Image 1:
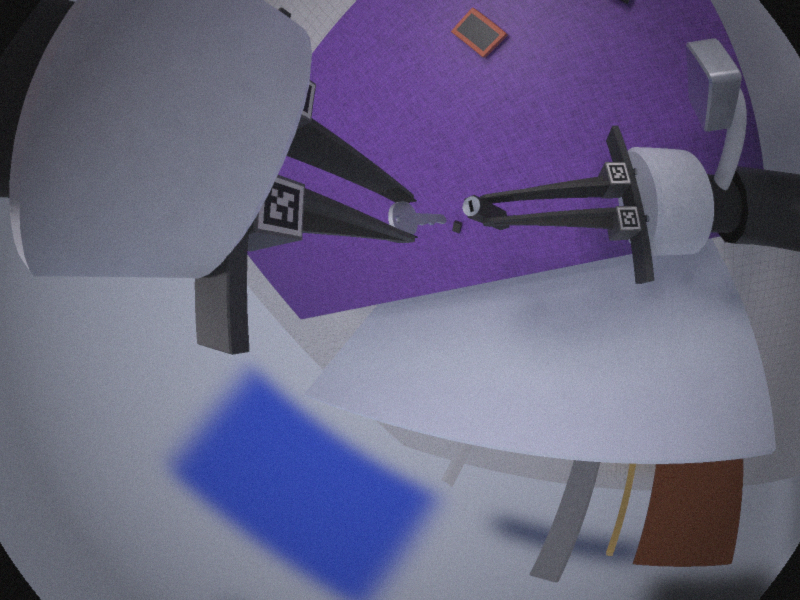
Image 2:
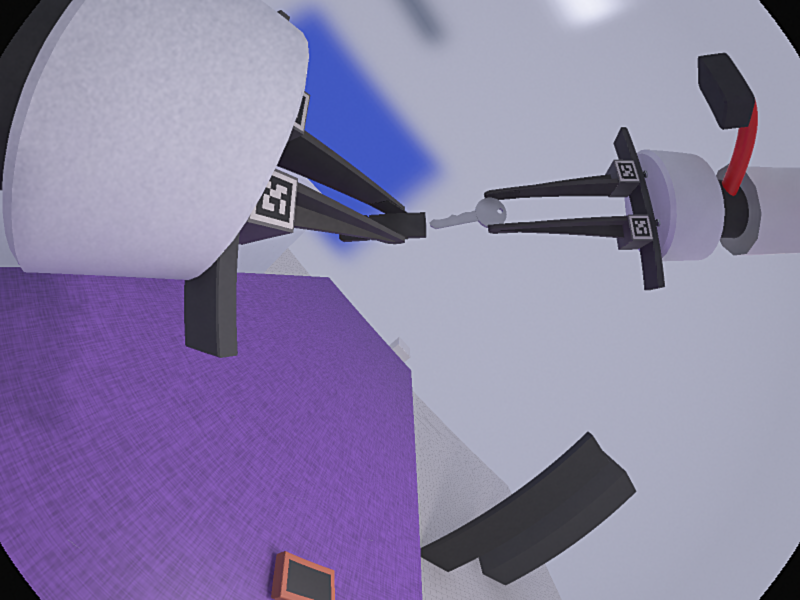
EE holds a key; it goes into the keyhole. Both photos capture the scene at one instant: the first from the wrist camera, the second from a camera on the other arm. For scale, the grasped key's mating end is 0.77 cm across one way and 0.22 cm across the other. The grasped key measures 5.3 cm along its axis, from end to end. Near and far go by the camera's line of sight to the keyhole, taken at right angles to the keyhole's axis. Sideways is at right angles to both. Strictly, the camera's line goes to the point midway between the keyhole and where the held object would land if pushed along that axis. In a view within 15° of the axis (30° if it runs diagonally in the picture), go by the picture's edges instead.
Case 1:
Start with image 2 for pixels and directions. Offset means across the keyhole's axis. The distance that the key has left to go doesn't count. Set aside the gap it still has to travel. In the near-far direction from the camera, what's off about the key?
It's too far from the camera.

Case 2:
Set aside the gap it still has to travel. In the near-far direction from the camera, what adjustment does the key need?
Move it nearer the camera.

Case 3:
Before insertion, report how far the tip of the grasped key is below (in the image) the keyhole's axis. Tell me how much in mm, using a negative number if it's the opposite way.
-0.5

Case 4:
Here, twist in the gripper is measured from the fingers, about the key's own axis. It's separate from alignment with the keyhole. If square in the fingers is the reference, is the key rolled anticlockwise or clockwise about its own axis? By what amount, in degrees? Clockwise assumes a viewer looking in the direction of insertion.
0°

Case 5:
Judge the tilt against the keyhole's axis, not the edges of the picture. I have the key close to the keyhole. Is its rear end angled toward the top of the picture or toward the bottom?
Top

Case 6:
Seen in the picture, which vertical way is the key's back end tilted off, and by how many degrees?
Up, 10°
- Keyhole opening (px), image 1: (471, 206)
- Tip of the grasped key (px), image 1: (445, 220)
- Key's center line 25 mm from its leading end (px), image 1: (422, 219)
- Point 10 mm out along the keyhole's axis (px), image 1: (462, 202)
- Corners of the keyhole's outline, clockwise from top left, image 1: (468, 201), (471, 199), (474, 211), (470, 212)
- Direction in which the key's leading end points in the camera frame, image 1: [0.69, -0.20, 0.70]
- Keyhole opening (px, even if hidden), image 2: (425, 225)
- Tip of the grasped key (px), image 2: (429, 224)
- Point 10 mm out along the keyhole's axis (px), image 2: (442, 224)
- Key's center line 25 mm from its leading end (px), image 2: (466, 217)
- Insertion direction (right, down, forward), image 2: [-1.00, 0.03, 0.06]
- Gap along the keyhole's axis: 3.7 mm
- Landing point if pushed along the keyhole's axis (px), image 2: (424, 224)
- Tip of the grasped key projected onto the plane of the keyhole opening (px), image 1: (448, 221)
